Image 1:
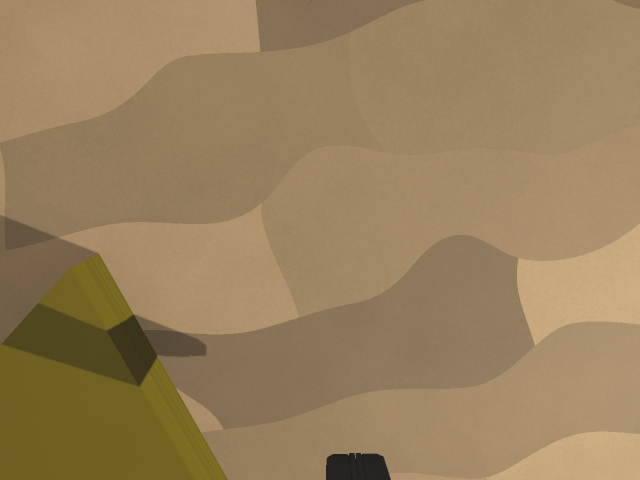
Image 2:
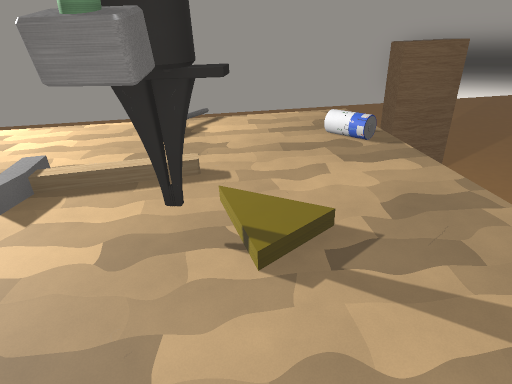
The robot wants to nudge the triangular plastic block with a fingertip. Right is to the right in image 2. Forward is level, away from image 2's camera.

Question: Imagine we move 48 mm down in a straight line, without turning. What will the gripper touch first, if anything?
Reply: The table
